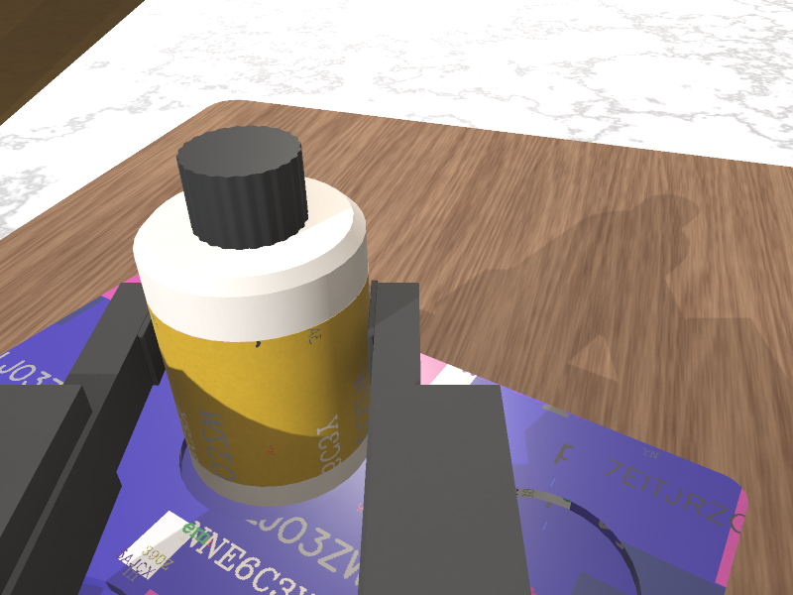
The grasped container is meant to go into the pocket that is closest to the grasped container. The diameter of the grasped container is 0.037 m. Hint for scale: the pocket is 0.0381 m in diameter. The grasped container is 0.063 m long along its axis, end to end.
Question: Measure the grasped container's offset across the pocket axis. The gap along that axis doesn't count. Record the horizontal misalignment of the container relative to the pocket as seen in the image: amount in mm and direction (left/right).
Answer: 2.6 mm right
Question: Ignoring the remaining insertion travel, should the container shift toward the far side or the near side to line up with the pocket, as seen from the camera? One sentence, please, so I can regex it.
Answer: It should shift toward the far side.
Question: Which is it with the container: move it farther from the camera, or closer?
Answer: Move it farther from the camera, 2.5 mm.
